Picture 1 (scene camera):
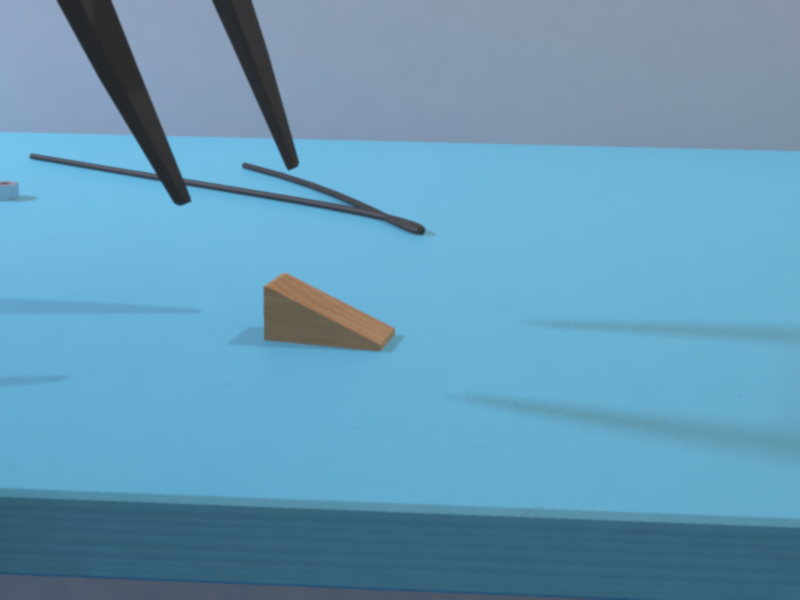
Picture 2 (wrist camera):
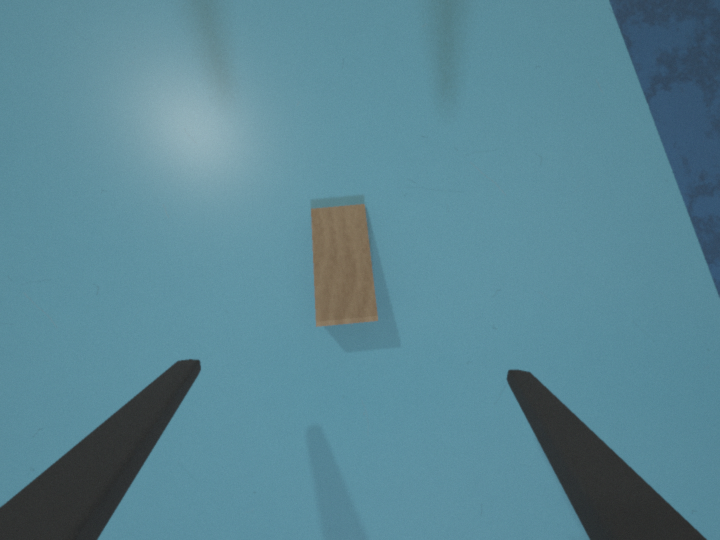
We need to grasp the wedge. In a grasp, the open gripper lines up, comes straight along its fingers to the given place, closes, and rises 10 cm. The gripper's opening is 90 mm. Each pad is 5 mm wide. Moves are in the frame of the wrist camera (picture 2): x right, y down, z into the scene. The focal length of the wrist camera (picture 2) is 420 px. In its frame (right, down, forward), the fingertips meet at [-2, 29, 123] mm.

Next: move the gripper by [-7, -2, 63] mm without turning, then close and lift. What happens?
A finger catches its edge, and pushes it aside.
